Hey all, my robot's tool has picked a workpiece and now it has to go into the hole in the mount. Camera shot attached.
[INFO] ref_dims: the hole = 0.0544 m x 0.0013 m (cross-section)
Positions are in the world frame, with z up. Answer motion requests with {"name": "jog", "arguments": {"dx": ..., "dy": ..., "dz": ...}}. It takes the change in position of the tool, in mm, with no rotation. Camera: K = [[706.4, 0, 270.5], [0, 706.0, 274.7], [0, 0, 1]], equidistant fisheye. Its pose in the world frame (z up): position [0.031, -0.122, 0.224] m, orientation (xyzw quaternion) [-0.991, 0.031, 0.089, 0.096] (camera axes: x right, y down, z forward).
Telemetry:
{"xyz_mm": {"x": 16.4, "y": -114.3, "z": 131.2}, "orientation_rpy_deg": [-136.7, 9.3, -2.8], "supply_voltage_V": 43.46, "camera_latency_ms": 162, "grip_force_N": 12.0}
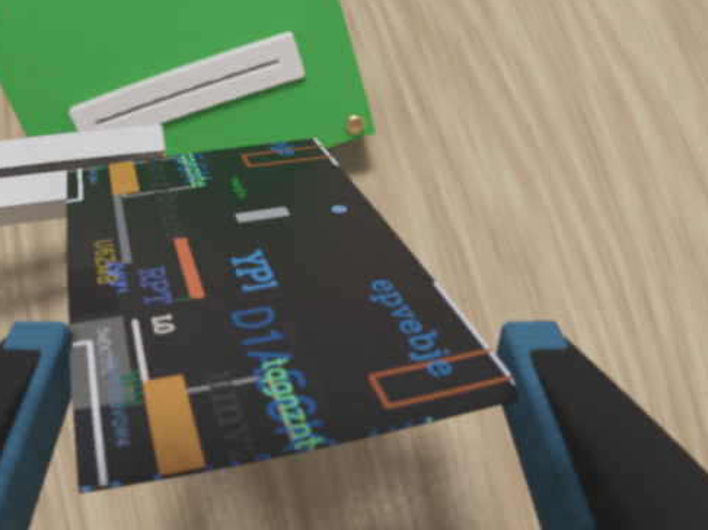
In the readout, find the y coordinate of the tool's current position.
-114.3
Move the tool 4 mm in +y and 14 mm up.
{"name": "jog", "arguments": {"dx": 0.0, "dy": 4.0, "dz": 14.0}}
